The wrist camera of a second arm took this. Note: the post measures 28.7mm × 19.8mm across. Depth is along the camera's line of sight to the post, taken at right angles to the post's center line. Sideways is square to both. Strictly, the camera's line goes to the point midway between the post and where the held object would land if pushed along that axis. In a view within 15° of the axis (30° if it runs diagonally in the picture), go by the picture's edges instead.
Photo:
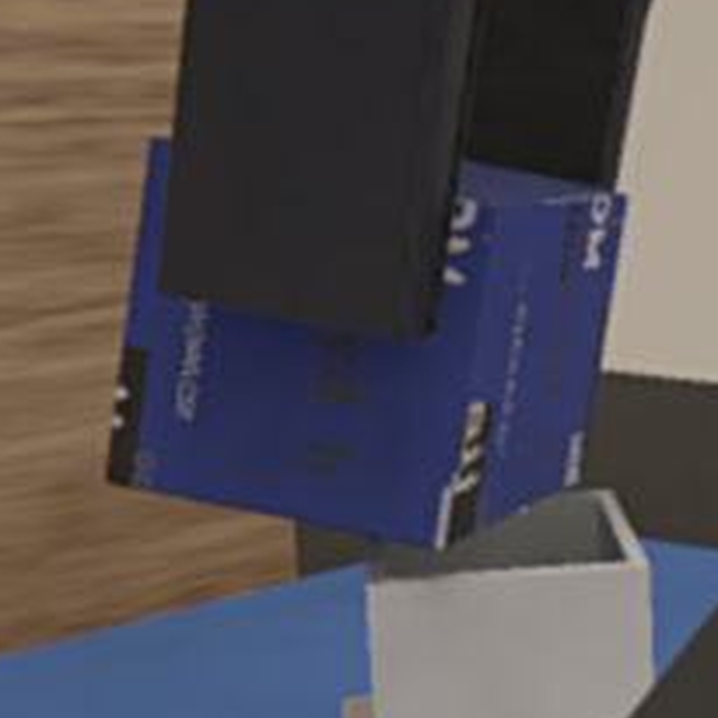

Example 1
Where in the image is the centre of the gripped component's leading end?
(365, 482)
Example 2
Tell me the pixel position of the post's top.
(499, 533)
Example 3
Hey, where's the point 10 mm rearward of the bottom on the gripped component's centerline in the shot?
(384, 358)
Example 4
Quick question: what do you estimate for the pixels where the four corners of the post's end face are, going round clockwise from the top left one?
(364, 503), (610, 490), (649, 566), (366, 585)
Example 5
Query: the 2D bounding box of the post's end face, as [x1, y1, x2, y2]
[364, 490, 649, 585]
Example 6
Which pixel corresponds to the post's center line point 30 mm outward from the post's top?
(482, 152)
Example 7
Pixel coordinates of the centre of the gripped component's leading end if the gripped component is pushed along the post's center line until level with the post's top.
(368, 531)
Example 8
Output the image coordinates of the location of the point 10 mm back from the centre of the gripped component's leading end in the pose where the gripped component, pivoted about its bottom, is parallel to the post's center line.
(358, 357)
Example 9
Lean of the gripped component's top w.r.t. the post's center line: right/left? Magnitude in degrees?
11° right
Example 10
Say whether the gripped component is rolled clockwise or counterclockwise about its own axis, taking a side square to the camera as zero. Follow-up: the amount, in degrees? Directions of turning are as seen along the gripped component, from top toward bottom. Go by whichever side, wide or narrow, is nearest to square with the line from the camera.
20° clockwise
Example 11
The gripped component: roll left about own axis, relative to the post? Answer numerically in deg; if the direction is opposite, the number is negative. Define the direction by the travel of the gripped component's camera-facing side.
+22
